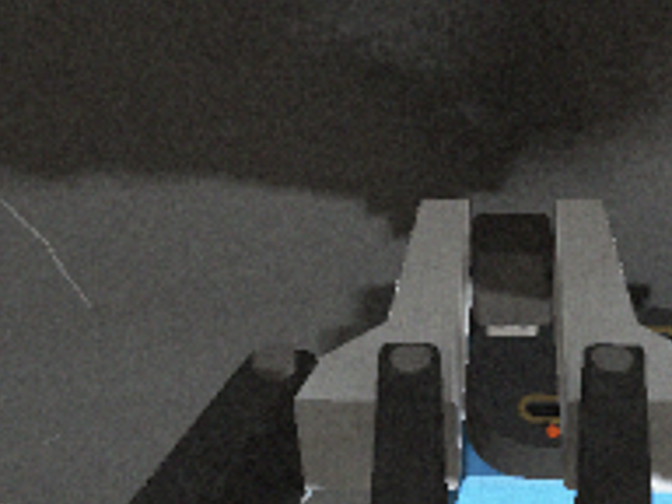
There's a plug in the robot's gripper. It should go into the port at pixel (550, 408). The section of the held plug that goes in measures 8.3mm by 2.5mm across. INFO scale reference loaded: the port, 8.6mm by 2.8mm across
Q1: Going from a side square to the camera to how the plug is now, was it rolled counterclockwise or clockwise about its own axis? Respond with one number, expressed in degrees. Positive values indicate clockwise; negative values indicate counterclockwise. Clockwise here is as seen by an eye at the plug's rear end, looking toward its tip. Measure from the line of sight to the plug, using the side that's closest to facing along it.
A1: 0

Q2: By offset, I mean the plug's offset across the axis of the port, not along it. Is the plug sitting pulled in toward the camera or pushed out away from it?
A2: Pushed out away from the camera, 3 mm.

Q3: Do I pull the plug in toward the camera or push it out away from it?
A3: Pull it in toward the camera, 3 mm.

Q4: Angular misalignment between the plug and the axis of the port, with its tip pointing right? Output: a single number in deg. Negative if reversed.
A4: 8

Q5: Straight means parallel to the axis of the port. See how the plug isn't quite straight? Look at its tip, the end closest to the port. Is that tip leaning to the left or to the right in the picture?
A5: Right

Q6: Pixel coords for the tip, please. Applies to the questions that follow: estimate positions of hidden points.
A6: (511, 330)

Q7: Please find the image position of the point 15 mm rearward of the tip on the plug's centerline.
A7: (511, 274)

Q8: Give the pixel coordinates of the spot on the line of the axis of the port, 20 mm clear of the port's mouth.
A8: (573, 346)

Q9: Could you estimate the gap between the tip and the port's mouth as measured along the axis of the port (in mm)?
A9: 14

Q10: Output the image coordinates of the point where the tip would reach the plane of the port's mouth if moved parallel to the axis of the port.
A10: (499, 375)

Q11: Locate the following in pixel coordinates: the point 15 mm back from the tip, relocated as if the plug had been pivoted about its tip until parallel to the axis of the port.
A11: (525, 276)
